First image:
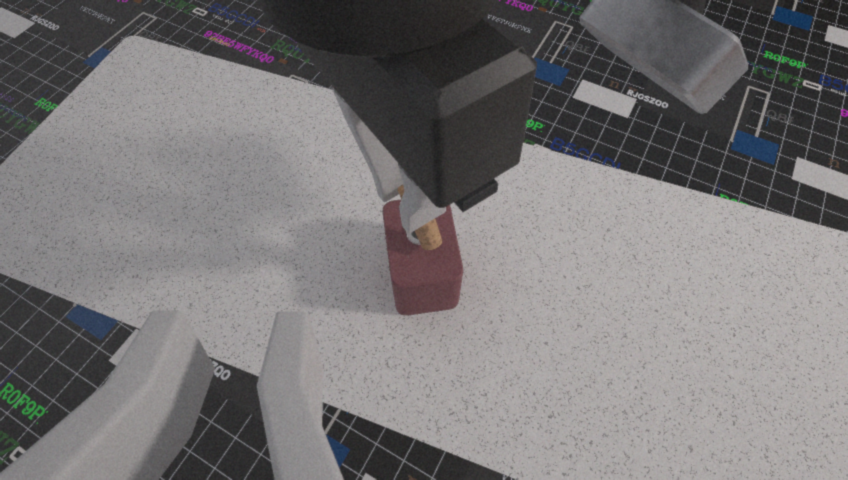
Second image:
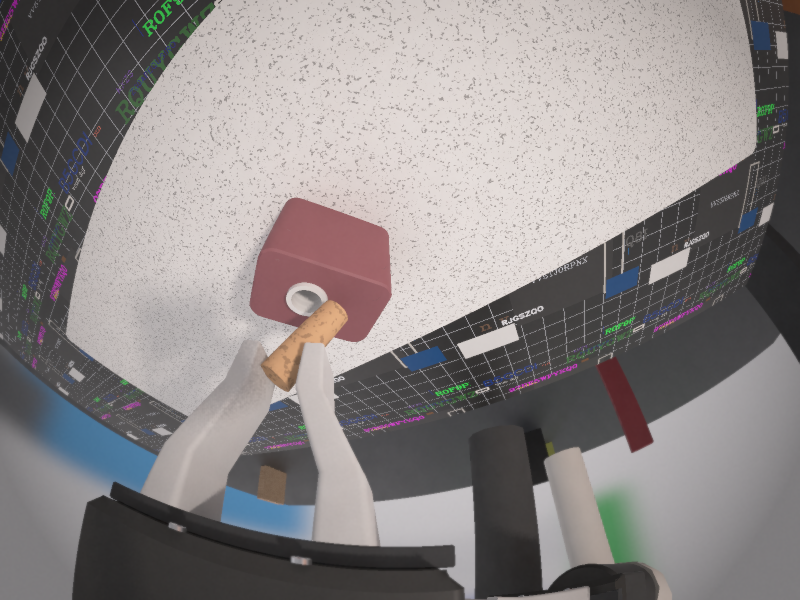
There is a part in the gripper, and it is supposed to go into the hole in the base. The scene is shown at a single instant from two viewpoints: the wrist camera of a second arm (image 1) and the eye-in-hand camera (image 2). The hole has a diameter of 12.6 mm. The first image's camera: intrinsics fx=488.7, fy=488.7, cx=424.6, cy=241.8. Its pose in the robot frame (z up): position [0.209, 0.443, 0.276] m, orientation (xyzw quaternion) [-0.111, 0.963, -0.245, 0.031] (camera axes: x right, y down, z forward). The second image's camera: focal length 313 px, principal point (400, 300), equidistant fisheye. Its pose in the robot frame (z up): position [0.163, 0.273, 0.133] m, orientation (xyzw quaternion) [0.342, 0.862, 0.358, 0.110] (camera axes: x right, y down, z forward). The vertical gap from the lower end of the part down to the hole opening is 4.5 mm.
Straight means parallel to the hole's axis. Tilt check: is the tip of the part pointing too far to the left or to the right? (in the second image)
right

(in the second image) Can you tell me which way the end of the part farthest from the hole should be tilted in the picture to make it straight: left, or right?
Right

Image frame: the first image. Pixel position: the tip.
(431, 243)

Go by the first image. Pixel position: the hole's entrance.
(421, 229)

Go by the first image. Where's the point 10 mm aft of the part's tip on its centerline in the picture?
(426, 228)

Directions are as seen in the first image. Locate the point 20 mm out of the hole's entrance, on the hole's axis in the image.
(420, 210)

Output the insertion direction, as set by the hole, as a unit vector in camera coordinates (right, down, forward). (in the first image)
[0.01, 0.48, 0.88]

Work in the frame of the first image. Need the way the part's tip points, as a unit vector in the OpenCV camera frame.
[0.30, 0.79, 0.54]

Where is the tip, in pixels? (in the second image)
(335, 311)

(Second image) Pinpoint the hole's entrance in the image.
(306, 301)

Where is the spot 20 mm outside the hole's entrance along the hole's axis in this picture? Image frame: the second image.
(298, 341)

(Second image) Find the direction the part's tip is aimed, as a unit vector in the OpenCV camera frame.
[0.48, -0.61, 0.63]

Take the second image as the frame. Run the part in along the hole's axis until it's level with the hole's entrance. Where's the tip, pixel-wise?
(336, 303)

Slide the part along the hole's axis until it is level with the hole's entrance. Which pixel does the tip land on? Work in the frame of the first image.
(431, 247)

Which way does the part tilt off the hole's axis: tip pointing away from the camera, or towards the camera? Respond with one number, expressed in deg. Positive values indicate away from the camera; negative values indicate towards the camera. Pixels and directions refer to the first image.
-27

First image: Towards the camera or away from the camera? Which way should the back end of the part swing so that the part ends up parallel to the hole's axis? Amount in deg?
Towards, 27°
